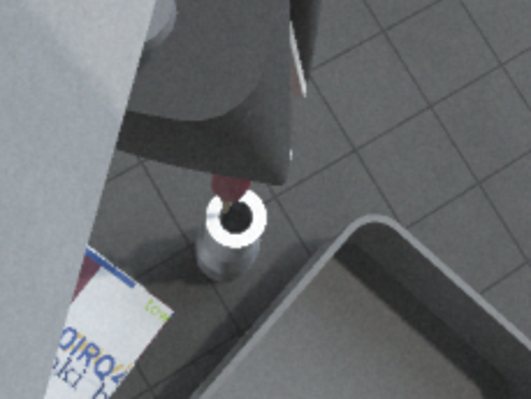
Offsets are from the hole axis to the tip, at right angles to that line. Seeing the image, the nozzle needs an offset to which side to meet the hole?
The right

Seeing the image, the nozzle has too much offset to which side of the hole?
The left

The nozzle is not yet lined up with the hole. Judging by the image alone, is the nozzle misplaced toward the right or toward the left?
Toward the left
